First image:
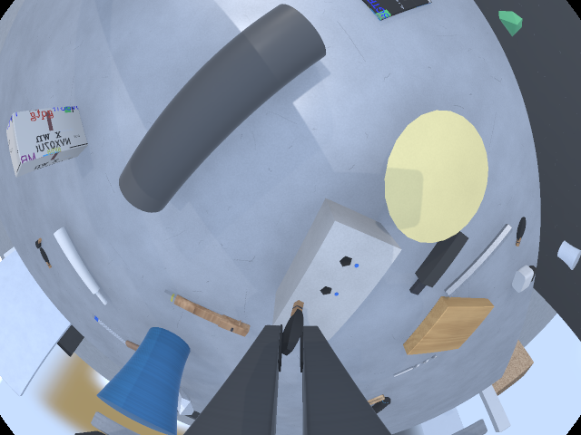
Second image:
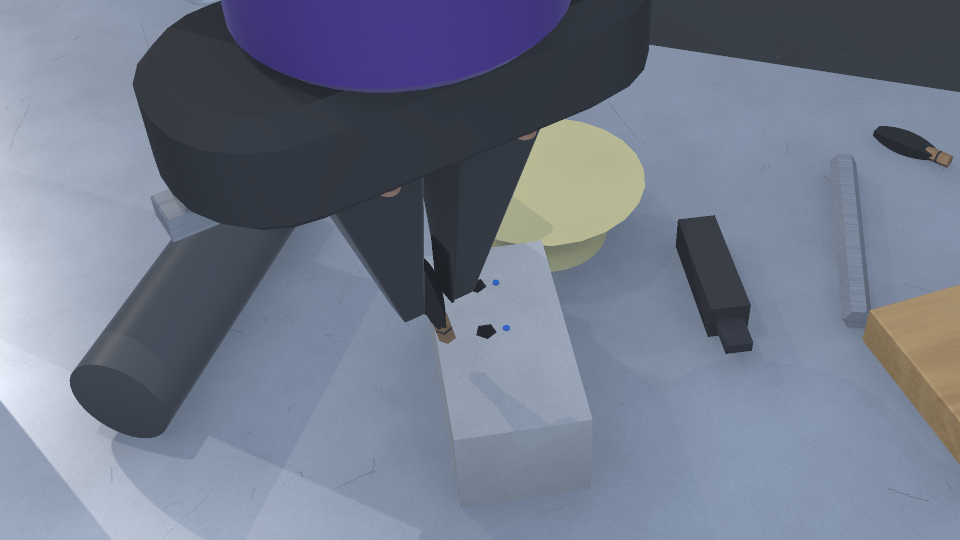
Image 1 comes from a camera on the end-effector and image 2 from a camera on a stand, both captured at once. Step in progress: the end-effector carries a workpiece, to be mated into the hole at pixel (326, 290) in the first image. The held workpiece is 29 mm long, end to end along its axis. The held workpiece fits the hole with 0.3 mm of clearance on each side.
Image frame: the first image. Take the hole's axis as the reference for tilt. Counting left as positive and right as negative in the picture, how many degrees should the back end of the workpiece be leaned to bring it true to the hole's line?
-8.9°
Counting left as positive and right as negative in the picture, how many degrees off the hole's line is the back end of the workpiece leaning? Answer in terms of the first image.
8.9°
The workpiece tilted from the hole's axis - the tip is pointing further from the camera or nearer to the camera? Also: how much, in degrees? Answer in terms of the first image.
further, 5.7°
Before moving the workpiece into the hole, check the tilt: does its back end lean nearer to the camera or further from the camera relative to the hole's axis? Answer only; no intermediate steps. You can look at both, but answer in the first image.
nearer
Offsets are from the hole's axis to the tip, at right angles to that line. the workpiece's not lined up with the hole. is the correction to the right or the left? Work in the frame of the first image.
to the right
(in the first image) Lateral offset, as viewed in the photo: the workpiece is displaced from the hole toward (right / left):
Left
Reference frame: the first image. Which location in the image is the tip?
(299, 303)
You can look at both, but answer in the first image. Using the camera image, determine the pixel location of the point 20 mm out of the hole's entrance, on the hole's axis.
(331, 322)
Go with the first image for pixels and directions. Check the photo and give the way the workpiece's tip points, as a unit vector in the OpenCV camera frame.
[0.18, -0.31, 0.93]
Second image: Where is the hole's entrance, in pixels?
(485, 331)
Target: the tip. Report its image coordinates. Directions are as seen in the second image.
(447, 337)
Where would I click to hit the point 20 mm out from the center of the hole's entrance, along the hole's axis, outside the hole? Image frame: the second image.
(482, 279)
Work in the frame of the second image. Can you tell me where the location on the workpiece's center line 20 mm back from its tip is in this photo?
(428, 287)
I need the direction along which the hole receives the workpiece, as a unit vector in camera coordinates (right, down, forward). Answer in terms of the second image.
[0.05, 0.73, 0.68]
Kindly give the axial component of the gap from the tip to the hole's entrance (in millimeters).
6.7 mm
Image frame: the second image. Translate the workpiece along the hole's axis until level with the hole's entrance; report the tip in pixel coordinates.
(449, 354)
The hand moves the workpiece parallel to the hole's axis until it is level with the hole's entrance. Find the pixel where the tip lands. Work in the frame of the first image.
(299, 293)
